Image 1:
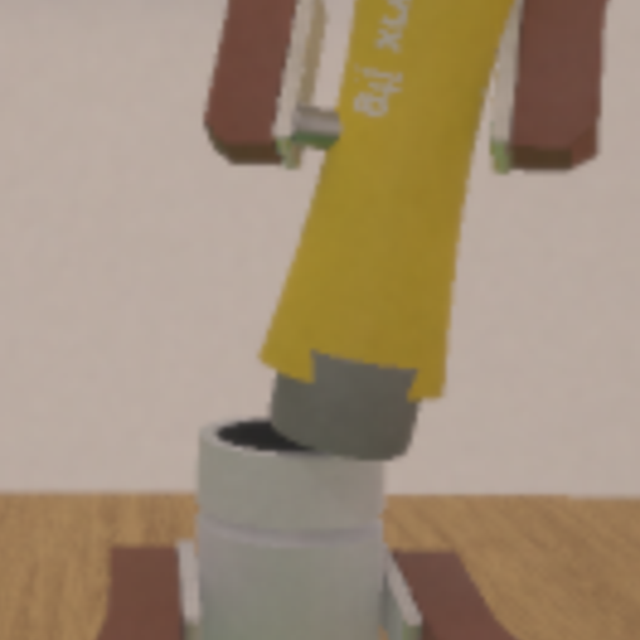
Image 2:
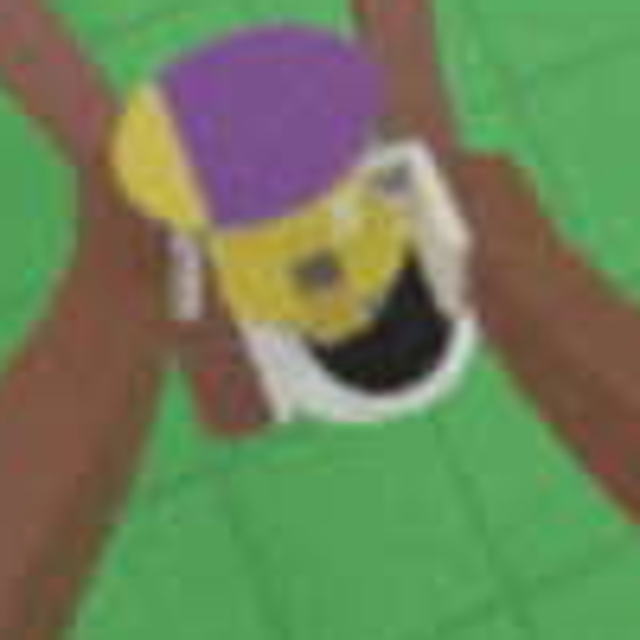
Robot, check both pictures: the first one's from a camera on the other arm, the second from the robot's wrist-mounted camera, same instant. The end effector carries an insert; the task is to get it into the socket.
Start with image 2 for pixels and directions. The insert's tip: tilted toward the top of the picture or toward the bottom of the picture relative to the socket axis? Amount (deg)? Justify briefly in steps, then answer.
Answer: Tip at [317, 265]
50 mm back along its center line: [264, 156]
If it were straight, that would be at [401, 186]
The difference has a component of 31.7 px toward the top of the picture
At about 14.24 px/mm, that's 31.7 / 14.24 = 2.2 mm
Its rear end leans asin(2.2 / 50) = 3° that way, so its tip points toward the bottom of the picture
So: 3 degrees down
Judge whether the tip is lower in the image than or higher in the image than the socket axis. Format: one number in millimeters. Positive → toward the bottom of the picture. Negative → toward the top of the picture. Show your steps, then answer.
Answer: Tip at [317, 265], socket at [375, 311]
Gap along the axis ≈ 1.5 mm
Pushed straight in, it lands at [315, 267]
Its miss has a component of 43.5 px toward the top of the picture
Scale that way ≈ 10.57 px/mm
Offset = 43.5 / 10.57 = 4.1 mm
So: -4.1
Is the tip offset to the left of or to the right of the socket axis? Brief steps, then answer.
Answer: Tip at [317, 265], socket at [375, 311]
Gap along the axis ≈ 1.5 mm
Pushed straight in, it lands at [315, 267]
Its miss has a component of 58.1 px left
Scale that way ≈ 10.19 px/mm
Offset = 58.1 / 10.19 = 5.7 mm
So: left
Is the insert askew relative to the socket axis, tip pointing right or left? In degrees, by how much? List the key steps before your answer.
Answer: Tip at [317, 265]
50 mm back along its center line: [264, 156]
If it were straight, that would be at [401, 186]
The difference has a component of 134.7 px left
At about 14.07 px/mm, that's 134.7 / 14.07 = 9.6 mm
Its rear end leans asin(9.6 / 50) = 11° that way, so its tip points right
So: 11 degrees right
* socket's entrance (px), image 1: [291, 435]
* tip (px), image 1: [337, 434]
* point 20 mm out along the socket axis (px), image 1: [296, 242]
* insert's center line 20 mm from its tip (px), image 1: [380, 238]
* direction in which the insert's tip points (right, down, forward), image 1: [-0.18, 0.97, 0.19]
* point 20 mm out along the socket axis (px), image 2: [410, 290]
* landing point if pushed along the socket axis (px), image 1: [337, 449]
